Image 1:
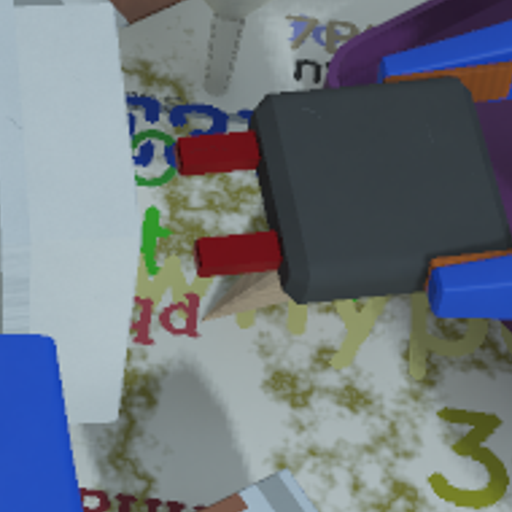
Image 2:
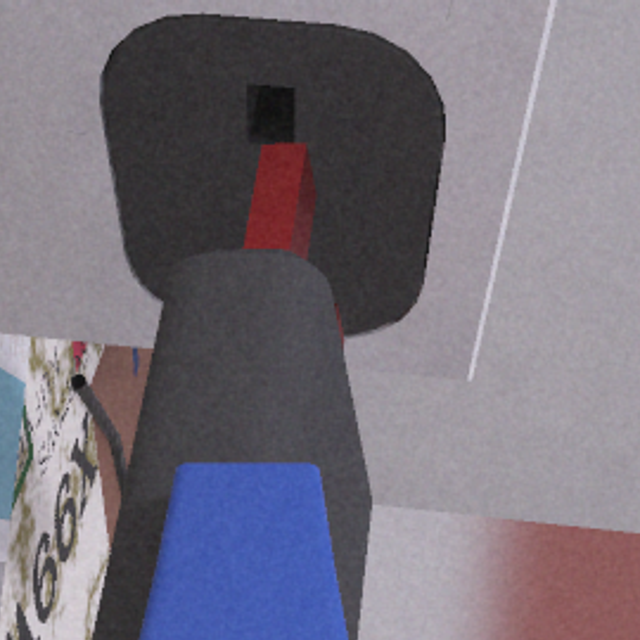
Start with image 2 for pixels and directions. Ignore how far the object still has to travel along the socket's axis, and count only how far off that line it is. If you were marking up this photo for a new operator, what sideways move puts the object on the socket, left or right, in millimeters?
Left, 4.5 mm

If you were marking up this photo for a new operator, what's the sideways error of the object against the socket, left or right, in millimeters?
Right, 4.5 mm

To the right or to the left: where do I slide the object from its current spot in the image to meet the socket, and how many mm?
To the left, 4.5 mm

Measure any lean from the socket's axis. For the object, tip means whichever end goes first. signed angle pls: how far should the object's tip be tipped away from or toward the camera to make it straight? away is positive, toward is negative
+4°

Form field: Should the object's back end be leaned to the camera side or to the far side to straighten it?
The back end should be leaned 4° to the camera side.

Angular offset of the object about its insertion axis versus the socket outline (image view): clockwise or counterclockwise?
counterclockwise

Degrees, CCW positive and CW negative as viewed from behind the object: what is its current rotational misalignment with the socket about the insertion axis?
9°

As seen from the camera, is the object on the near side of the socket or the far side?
near

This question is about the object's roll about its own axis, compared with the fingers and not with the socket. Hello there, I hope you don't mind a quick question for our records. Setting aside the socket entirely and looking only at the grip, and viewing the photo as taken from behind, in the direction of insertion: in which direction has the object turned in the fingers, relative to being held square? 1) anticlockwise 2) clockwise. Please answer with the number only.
1

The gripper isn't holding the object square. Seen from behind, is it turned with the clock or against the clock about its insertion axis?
It's turned against the clock.
